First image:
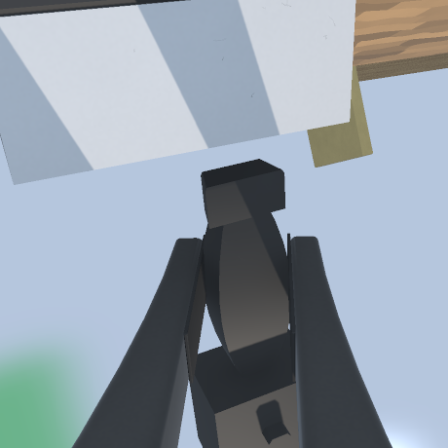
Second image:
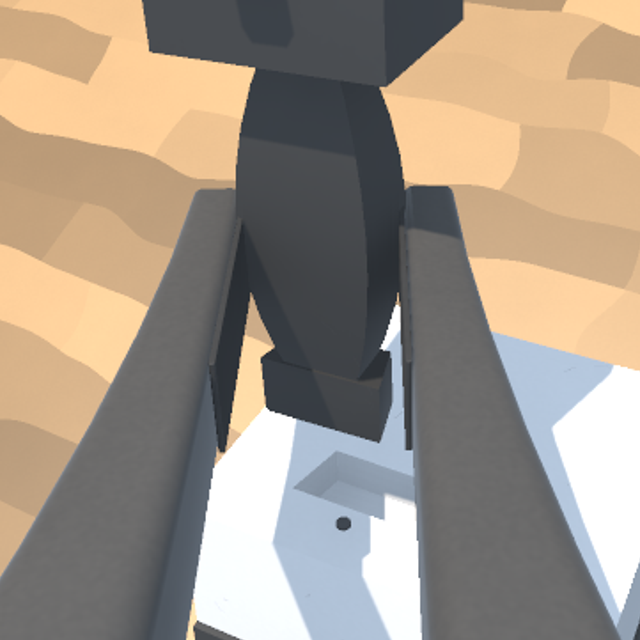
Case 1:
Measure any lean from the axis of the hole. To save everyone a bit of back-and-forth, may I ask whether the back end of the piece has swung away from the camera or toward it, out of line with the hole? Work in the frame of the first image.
Away

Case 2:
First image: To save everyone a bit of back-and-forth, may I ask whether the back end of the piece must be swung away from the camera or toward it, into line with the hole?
Toward

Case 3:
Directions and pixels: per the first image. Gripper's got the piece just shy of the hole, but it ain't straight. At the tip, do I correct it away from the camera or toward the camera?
Away

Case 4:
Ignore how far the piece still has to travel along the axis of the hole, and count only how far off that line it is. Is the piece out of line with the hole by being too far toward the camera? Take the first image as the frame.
No

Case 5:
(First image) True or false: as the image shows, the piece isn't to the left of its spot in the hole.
True

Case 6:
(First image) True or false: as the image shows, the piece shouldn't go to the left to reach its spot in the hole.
False
